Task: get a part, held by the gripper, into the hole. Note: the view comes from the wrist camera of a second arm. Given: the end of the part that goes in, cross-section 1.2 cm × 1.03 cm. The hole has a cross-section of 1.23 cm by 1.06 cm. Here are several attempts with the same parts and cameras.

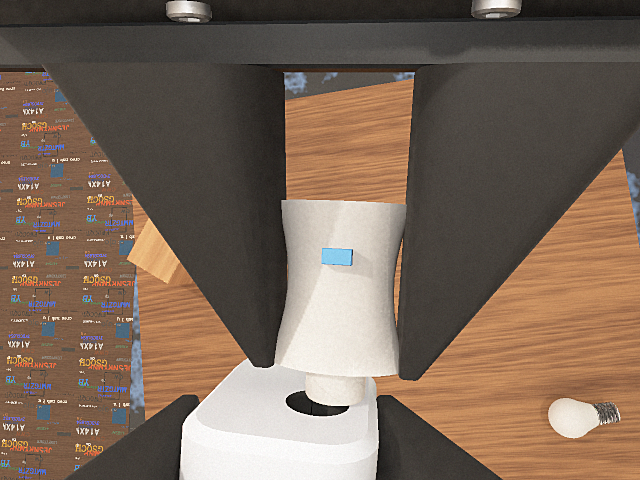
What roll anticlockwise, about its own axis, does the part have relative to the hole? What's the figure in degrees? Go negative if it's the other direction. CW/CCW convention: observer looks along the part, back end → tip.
-2

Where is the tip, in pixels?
(335, 394)

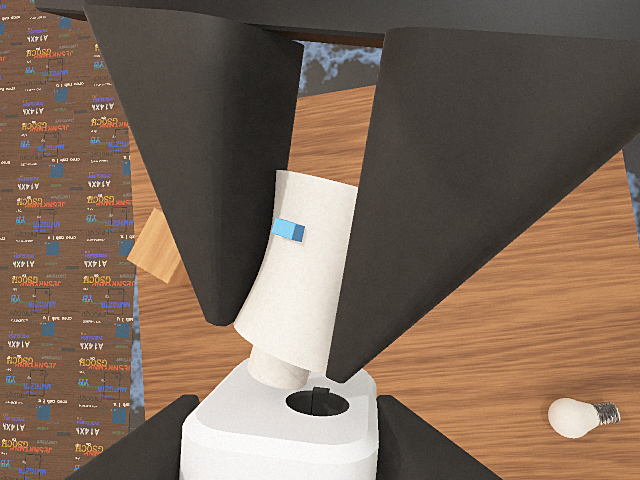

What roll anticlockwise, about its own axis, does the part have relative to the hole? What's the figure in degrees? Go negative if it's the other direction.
-36

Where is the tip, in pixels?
(276, 375)

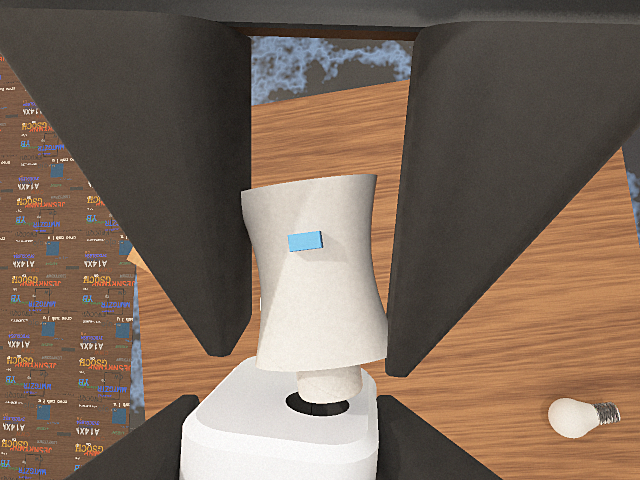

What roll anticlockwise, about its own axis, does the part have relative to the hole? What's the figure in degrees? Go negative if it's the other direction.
0

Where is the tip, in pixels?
(331, 391)

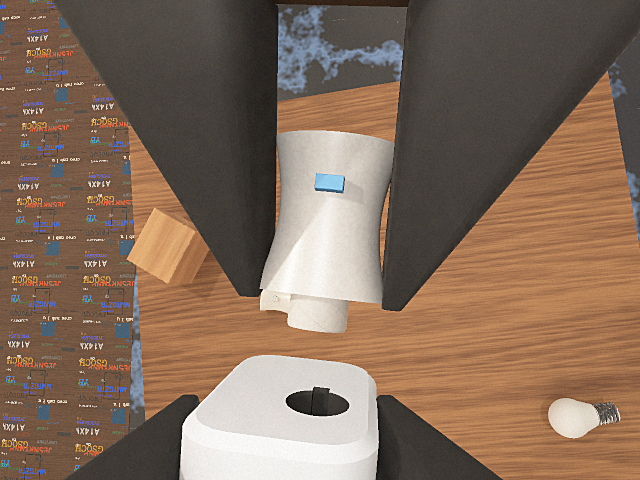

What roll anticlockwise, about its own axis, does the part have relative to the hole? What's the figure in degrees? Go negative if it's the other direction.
0

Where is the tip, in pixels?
(316, 328)

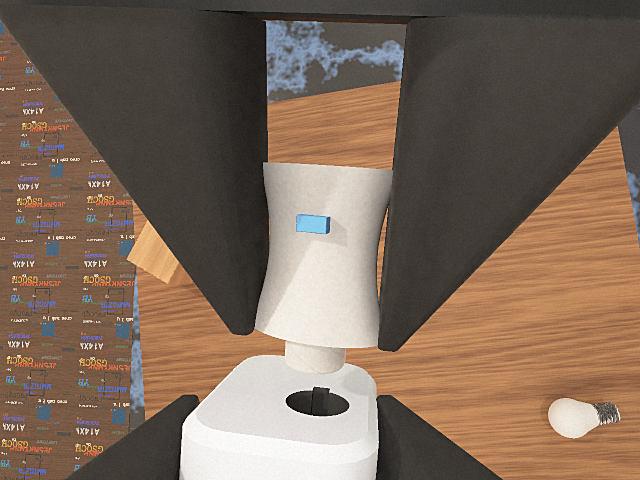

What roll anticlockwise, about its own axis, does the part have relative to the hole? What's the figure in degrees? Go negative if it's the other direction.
-9

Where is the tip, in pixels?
(314, 361)

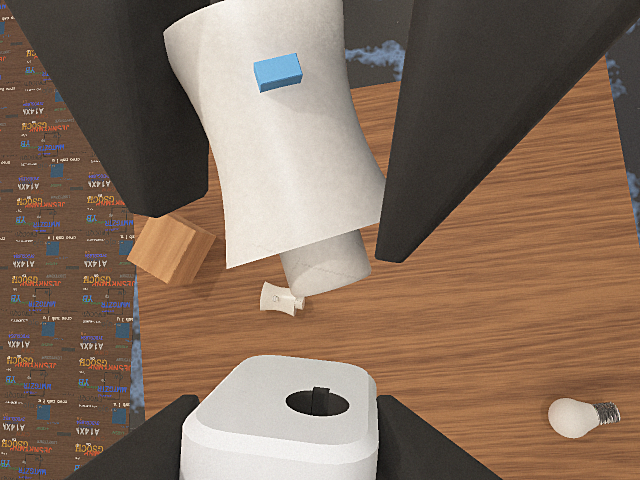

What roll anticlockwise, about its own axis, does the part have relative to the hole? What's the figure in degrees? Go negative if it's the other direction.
16

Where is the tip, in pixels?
(332, 284)

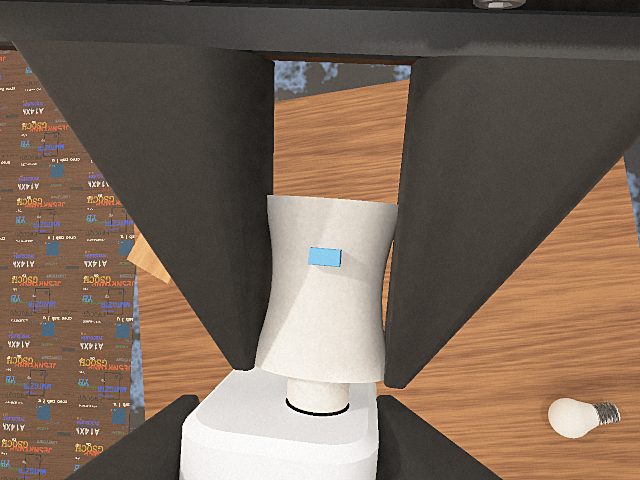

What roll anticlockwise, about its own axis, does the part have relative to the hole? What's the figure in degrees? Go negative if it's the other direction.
0

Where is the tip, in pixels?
(317, 400)
